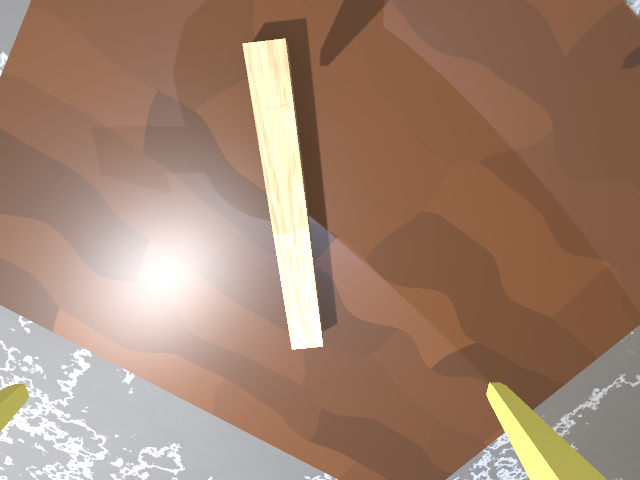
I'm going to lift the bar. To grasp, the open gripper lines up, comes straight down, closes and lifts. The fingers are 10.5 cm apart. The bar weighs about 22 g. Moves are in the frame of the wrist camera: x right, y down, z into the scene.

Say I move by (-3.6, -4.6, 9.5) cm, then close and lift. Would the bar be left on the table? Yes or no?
No
